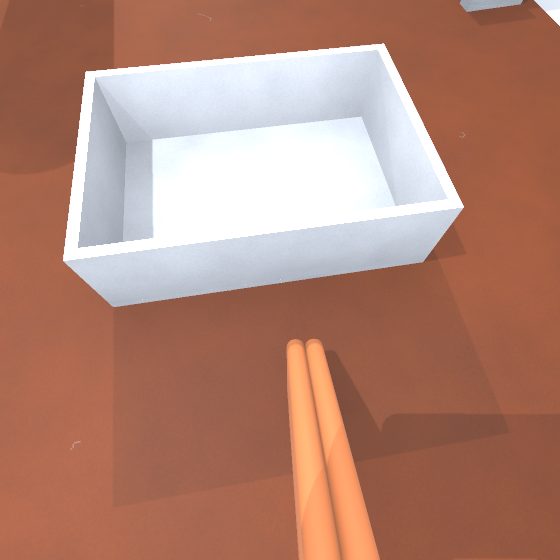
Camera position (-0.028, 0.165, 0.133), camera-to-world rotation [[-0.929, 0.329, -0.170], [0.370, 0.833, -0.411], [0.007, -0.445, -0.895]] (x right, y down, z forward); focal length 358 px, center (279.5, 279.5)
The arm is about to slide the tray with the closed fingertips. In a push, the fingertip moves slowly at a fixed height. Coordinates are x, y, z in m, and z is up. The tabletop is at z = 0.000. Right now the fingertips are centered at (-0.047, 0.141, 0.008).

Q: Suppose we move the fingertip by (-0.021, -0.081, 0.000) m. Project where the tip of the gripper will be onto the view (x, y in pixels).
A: (276, 180)

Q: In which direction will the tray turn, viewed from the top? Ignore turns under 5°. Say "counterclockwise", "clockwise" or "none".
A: counterclockwise
